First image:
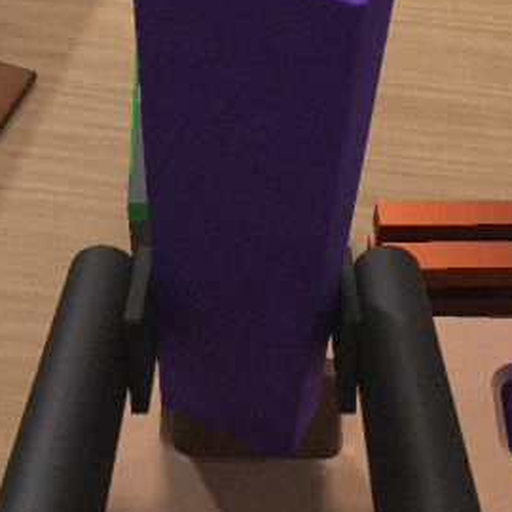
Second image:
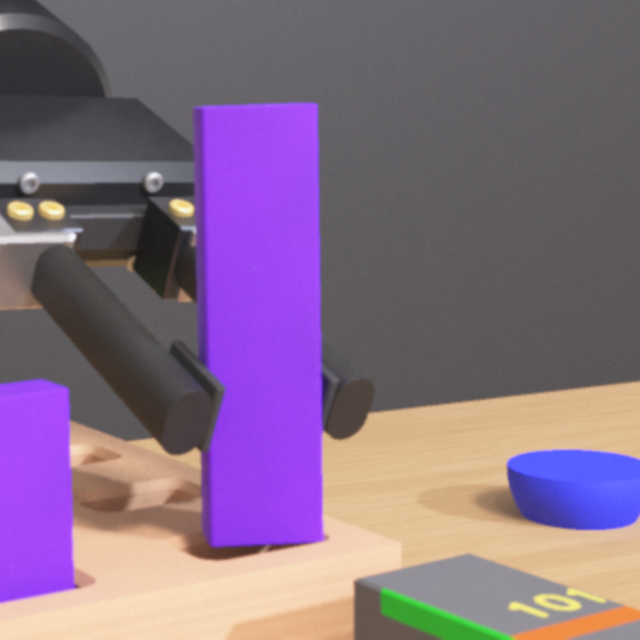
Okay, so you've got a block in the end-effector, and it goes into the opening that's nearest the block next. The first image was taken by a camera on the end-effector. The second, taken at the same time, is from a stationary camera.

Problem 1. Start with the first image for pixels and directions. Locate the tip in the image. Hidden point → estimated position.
(238, 404)
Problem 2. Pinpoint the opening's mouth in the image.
(258, 407)
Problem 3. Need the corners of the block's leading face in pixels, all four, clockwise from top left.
(190, 349), (318, 403), (290, 462), (158, 405)
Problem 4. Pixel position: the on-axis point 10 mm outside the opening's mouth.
(261, 376)
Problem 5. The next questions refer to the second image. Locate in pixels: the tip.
(261, 536)
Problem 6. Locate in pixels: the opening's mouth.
(247, 539)
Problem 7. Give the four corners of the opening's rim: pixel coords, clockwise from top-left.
(169, 540), (280, 520), (325, 538), (211, 559)
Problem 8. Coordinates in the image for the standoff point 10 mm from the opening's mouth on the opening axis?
(246, 491)
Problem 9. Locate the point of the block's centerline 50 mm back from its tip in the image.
(257, 294)
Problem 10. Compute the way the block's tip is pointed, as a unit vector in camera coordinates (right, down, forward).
[0.03, 0.99, 0.10]
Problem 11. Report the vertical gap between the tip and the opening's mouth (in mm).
0.2 mm
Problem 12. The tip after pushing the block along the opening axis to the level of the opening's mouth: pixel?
(261, 537)
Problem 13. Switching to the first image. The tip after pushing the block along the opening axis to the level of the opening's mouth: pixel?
(238, 404)
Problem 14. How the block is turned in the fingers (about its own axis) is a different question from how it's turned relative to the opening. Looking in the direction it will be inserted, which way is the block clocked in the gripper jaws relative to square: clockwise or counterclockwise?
Clockwise
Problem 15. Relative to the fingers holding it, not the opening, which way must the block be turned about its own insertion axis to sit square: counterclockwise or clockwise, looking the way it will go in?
Counterclockwise
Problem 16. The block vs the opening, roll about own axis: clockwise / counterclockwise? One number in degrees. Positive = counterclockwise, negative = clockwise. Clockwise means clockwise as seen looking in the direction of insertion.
-24
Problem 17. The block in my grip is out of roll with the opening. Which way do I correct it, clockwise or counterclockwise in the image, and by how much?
Counterclockwise, by 24°.
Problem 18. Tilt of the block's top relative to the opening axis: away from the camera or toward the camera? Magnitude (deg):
0°
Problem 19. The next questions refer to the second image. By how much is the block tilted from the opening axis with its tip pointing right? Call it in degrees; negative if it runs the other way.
0
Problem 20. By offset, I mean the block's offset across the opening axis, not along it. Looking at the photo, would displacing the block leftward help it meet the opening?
Yes
